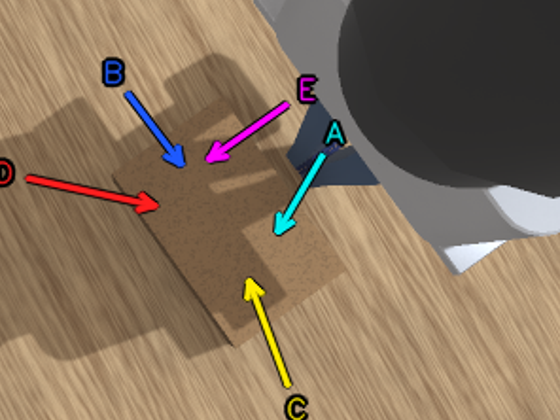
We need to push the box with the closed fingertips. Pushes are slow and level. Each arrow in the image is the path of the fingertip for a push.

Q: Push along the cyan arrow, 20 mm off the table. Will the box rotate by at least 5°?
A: Yes

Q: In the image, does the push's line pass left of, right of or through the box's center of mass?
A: Right of it

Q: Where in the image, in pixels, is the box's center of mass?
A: (224, 223)

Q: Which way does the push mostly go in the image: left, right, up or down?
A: down

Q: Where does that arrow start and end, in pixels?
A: From (322, 155) to (278, 231)
